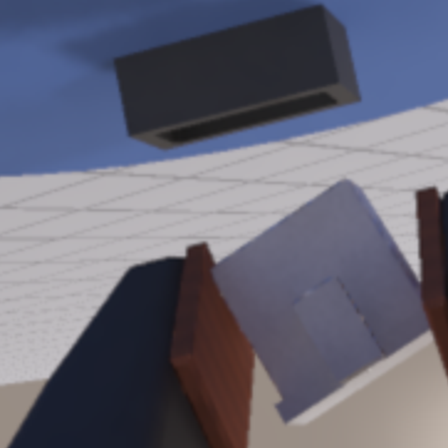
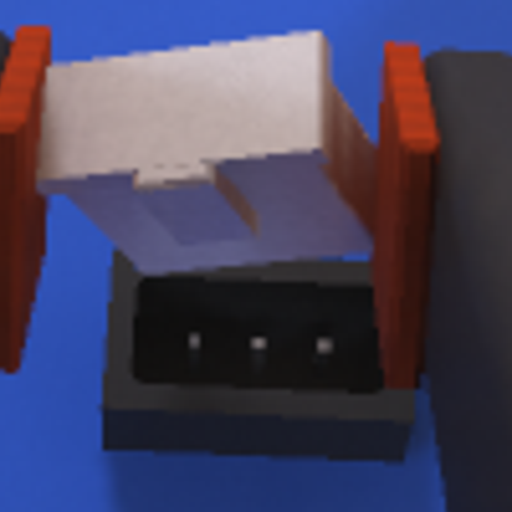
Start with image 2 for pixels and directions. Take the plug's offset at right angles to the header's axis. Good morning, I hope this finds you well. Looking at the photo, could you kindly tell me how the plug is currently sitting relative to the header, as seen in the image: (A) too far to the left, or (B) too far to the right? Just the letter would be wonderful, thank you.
A

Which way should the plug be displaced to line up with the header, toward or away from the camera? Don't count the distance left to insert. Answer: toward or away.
toward

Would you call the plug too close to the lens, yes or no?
No

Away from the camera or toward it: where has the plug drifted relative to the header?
Away from it

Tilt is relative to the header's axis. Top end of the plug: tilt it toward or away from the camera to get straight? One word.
away

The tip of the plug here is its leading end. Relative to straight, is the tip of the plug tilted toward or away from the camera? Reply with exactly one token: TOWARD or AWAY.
AWAY

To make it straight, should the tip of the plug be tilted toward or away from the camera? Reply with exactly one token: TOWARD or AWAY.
TOWARD

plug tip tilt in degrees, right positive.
20
